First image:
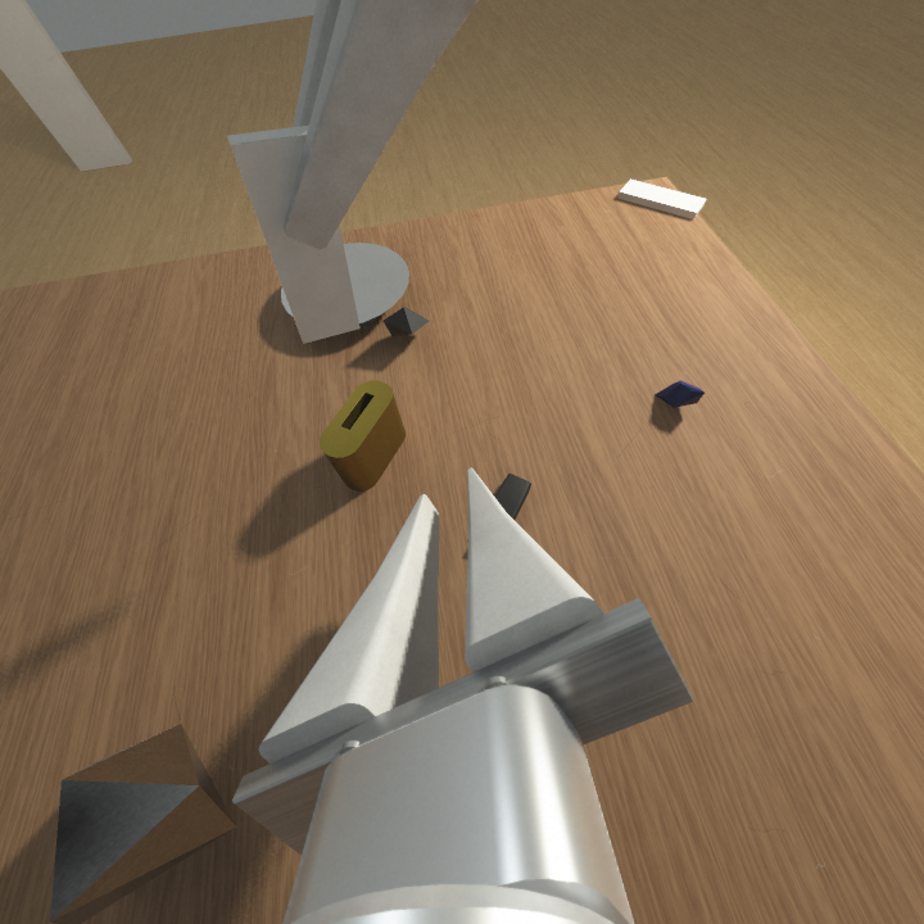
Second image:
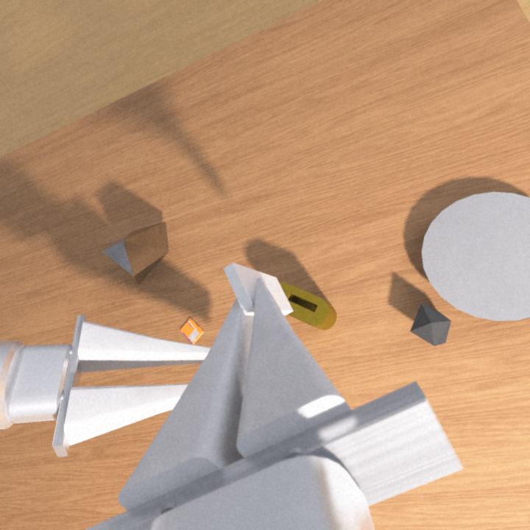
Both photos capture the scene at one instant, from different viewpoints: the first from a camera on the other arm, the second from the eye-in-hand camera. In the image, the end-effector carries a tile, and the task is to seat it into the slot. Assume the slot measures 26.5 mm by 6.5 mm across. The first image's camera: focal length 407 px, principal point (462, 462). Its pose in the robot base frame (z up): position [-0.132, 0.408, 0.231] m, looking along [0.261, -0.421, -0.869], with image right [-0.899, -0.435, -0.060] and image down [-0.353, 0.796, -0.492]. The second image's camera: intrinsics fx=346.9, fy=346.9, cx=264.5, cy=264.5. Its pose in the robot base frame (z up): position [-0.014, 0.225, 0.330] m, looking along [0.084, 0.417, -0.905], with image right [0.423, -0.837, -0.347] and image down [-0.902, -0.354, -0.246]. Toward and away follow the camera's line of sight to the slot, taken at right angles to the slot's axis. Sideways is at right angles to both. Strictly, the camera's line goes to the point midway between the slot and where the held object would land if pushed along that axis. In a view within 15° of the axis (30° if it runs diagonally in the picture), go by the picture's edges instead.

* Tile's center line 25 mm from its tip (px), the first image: (316, 283)
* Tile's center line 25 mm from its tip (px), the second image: (269, 294)
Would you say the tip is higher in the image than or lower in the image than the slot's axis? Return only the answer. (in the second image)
Lower
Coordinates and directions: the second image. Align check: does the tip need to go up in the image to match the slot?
Yes
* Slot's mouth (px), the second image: (302, 302)
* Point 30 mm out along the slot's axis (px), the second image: (292, 296)
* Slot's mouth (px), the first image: (357, 410)
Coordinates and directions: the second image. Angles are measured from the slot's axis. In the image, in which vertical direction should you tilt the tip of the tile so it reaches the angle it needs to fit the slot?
Down
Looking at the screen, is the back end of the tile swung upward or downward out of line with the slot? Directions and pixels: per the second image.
downward
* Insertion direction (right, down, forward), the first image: [0.06, 0.49, 0.87]
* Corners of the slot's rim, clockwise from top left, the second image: (290, 293), (317, 305), (314, 312), (287, 299)
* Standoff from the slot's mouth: 59.3 mm
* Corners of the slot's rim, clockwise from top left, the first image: (365, 392), (374, 395), (349, 429), (340, 425)
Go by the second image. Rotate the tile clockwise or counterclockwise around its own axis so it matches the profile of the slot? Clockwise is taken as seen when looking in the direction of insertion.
Counterclockwise
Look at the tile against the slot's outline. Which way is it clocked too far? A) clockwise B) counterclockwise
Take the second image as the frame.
A
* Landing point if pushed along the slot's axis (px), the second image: (302, 307)
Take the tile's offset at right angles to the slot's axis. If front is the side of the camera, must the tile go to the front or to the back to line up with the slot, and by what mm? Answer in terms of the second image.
To the back, 2.3 mm.
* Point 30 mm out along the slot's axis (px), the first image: (341, 375)
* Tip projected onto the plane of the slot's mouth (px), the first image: (365, 410)
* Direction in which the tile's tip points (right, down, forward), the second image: [0.32, 0.14, 0.94]
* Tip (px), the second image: (281, 296)
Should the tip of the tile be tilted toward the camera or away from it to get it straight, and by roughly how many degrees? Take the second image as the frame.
Toward the camera, 4.6°
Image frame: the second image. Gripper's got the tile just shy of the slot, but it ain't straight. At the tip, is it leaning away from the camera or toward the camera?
Away
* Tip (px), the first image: (330, 332)
